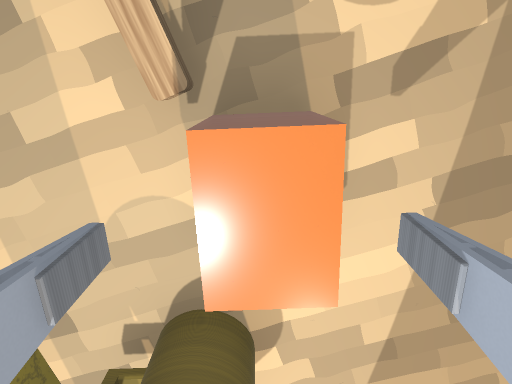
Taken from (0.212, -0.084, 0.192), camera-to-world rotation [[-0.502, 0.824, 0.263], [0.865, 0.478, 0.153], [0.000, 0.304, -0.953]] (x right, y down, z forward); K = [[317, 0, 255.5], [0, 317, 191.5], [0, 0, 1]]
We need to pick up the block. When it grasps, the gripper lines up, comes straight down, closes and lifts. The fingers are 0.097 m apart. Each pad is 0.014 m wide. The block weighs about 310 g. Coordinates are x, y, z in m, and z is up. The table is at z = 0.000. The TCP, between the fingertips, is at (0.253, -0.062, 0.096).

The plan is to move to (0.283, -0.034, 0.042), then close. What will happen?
It's held firmly, and lifts cleanly.

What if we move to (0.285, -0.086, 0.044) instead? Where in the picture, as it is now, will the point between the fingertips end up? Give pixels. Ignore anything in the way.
(179, 219)

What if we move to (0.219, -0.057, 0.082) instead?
(312, 147)

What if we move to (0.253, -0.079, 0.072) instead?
(214, 190)

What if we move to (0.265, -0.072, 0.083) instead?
(212, 233)

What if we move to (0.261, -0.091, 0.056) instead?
(186, 181)

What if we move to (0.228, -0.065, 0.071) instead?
(278, 153)
